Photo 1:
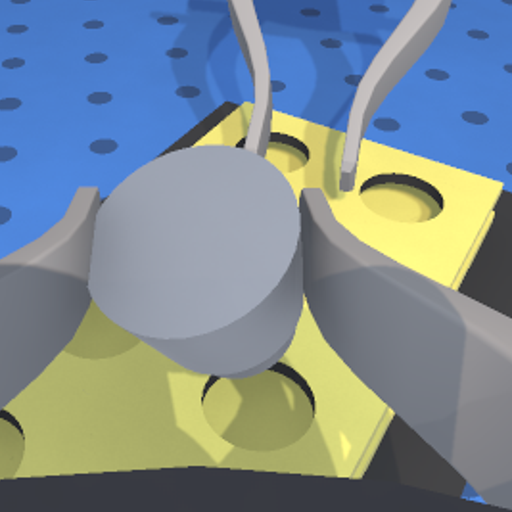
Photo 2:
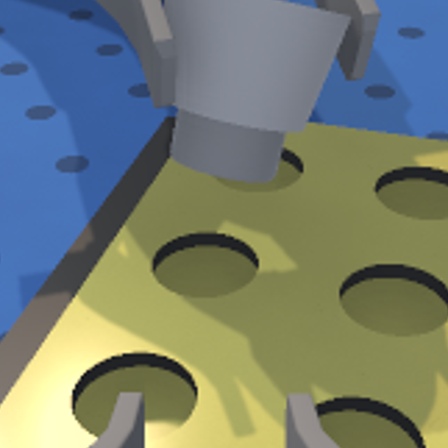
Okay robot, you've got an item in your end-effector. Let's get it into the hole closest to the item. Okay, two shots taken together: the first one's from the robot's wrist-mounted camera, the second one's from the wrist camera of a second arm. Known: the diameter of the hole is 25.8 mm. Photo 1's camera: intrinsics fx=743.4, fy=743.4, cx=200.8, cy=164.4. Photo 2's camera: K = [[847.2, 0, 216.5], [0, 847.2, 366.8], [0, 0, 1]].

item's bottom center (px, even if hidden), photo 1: (241, 325)
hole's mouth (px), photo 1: (258, 401)
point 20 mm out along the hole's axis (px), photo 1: (263, 340)
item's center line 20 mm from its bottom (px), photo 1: (213, 278)
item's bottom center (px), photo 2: (222, 167)
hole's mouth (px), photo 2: (205, 263)
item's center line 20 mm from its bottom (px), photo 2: (242, 73)
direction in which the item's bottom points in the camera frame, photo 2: [-0.21, 0.89, 0.40]
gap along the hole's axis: 25.1 mm
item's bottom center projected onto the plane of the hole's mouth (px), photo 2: (223, 258)
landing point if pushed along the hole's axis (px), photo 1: (237, 403)

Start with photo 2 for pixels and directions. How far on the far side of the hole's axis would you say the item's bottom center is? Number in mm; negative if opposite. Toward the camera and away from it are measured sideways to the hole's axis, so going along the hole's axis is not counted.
+1.8

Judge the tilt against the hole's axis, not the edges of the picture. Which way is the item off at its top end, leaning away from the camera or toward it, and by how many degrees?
Away from the camera, 19.8°

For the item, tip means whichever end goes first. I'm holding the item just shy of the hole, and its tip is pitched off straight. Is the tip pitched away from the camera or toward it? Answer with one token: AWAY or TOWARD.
TOWARD

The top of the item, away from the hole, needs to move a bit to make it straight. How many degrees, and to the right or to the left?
13.3° to the left

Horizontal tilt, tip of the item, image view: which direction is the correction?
Right

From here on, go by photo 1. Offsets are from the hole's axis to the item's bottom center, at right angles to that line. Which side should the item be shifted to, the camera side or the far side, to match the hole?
The far side, 1.1 mm.

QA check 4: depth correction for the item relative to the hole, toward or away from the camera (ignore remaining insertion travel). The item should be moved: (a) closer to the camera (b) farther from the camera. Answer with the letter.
b
